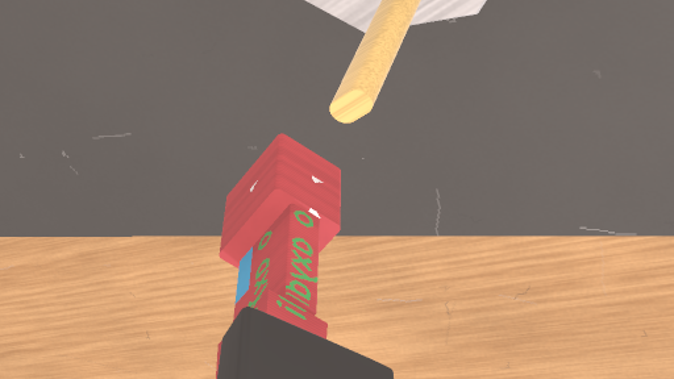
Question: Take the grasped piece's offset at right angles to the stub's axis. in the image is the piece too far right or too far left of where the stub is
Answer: too far left
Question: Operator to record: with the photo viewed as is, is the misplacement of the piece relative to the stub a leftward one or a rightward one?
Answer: Leftward
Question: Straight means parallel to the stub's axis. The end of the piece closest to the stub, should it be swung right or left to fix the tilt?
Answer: It should be swung right.
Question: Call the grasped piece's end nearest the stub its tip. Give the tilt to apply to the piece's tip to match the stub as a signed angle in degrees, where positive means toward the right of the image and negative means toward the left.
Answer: +12°
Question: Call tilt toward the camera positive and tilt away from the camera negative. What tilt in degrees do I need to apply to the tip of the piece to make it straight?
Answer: +13°
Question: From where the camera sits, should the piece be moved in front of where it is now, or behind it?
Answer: behind
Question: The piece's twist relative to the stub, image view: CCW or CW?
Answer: CCW
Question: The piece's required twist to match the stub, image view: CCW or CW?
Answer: CW
